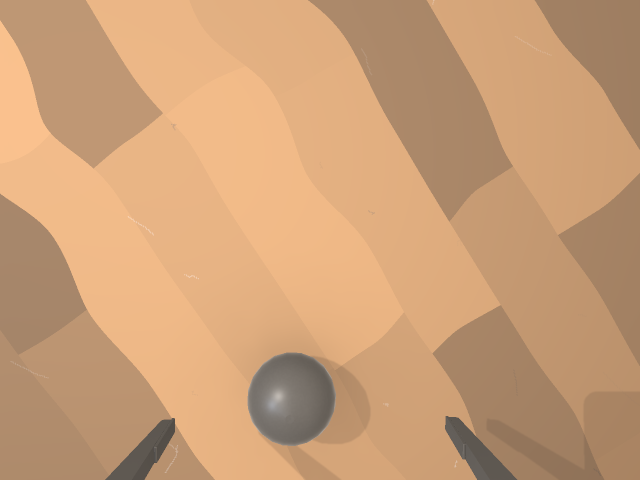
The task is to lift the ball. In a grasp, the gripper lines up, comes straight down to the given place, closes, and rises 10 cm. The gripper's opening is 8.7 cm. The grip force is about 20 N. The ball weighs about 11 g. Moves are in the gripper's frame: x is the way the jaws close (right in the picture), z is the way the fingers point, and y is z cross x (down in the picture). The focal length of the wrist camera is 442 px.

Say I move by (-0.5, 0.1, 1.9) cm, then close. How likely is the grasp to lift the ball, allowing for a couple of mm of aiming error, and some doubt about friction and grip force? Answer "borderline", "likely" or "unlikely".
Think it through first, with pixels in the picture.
Open fingertips: (177, 401) and (416, 399)
Their height above the table: 1.9 cm
Way in: clear.
The fingers overlap it by 1.3 cm from their tips.
Width at the pads: 3.1 cm
Once gripped, the pads press on it about 10° from head-on.
Weight: about 11 g
Center of mass: (291, 397), 0.0 cm horizontally from the middle of where it's gripped
The pads can hold that.
Answer: likely
